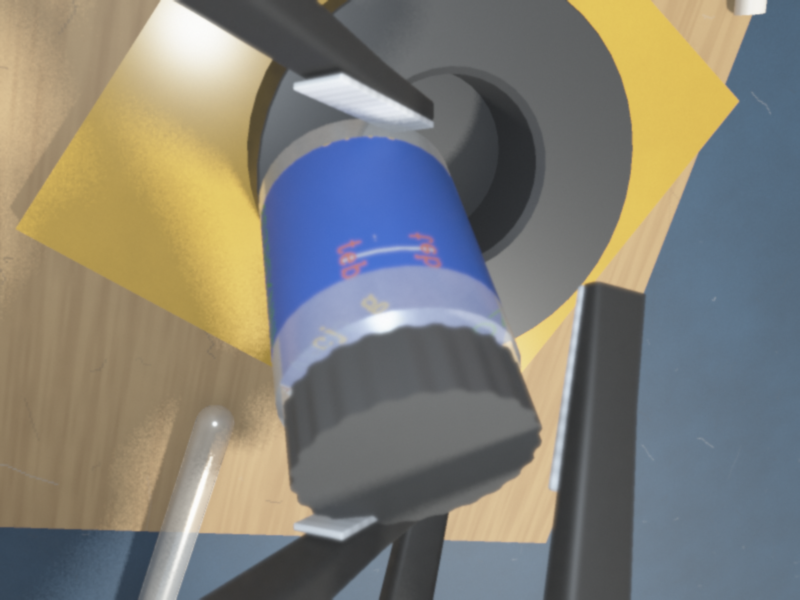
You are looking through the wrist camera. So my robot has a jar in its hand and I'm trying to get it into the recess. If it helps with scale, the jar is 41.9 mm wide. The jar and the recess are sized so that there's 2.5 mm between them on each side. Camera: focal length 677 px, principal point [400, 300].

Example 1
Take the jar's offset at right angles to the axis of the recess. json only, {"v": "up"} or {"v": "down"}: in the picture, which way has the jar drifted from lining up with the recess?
{"v": "down"}
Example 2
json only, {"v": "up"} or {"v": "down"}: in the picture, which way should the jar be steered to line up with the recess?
{"v": "up"}
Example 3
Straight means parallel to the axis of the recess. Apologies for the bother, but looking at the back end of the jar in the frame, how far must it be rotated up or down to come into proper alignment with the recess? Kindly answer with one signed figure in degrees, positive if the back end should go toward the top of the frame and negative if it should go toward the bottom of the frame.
+25.3°
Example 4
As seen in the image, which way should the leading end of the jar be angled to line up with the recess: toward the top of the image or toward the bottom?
bottom
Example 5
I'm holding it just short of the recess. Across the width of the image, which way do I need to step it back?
To the right.
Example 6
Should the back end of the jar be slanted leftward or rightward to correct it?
It should be slanted rightward.
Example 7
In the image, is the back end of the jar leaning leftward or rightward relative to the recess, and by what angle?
Leftward, 3.0°
